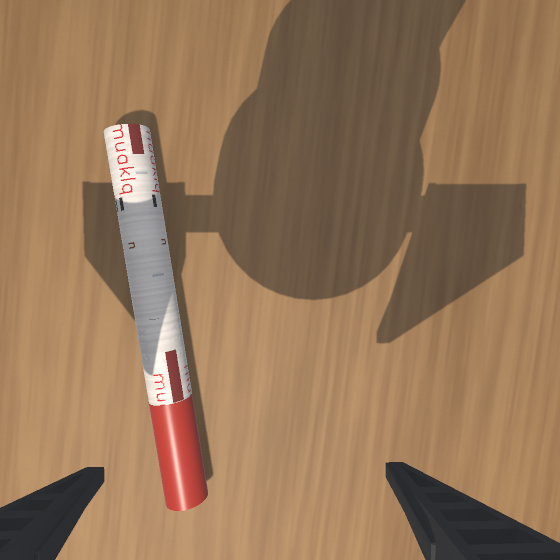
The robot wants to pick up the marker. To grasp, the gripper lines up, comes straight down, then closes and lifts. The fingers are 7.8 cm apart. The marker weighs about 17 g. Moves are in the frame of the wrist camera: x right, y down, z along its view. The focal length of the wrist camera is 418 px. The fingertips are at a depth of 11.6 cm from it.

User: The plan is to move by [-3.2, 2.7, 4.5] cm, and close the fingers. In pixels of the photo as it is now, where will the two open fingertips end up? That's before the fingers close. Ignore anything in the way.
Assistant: [70, 488] and [274, 485]

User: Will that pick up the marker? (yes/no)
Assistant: yes
